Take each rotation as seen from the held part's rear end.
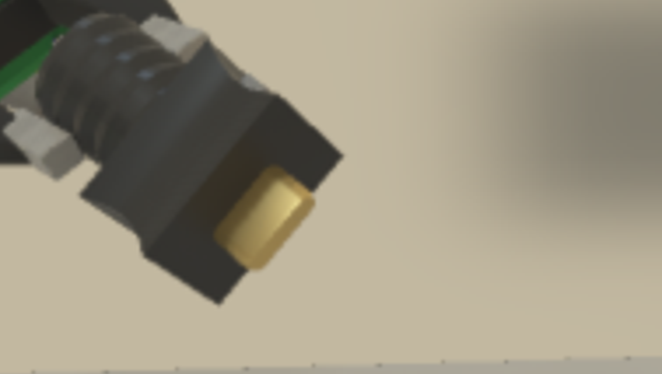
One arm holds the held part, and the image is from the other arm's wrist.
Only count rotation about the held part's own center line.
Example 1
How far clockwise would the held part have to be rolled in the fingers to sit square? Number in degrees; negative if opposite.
-19
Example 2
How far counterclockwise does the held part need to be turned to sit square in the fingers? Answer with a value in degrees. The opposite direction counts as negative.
19
